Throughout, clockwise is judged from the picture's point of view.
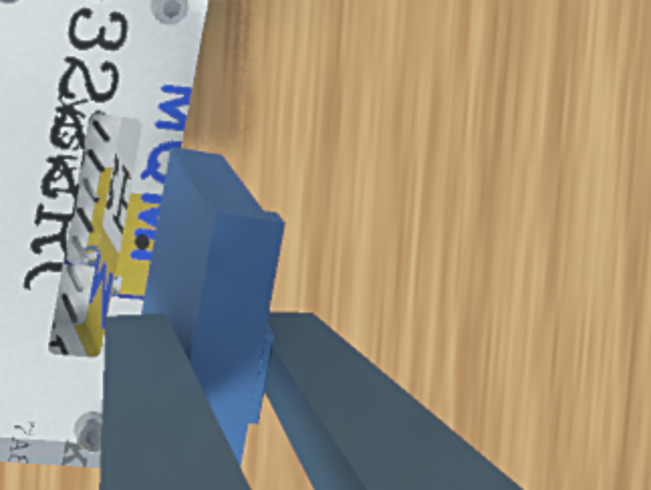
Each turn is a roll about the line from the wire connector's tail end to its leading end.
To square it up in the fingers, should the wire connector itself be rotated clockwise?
no
